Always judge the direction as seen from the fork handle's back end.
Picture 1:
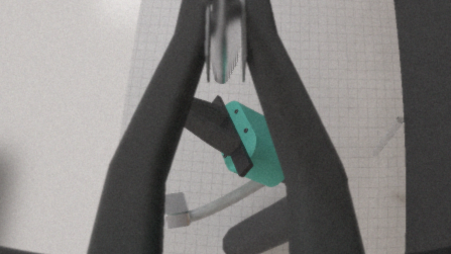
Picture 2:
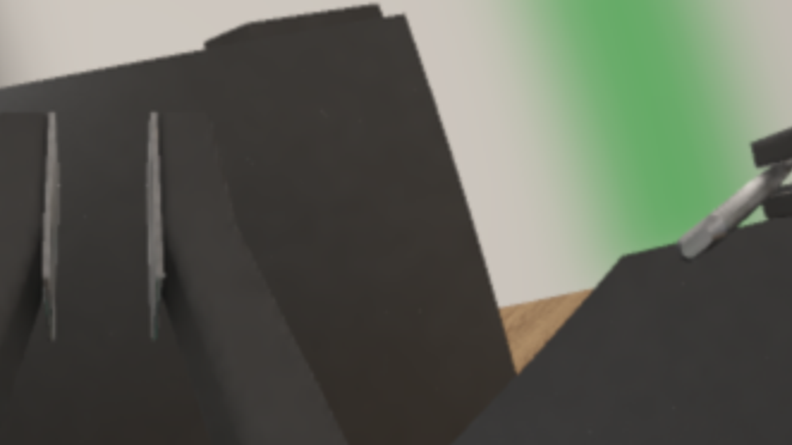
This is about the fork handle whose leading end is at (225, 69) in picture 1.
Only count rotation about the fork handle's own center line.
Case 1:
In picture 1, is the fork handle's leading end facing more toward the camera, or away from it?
Away

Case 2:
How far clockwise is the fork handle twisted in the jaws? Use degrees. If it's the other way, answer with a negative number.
28

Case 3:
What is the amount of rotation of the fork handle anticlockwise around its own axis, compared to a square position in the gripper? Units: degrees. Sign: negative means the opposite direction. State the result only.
-28

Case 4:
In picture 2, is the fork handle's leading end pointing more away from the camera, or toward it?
Toward
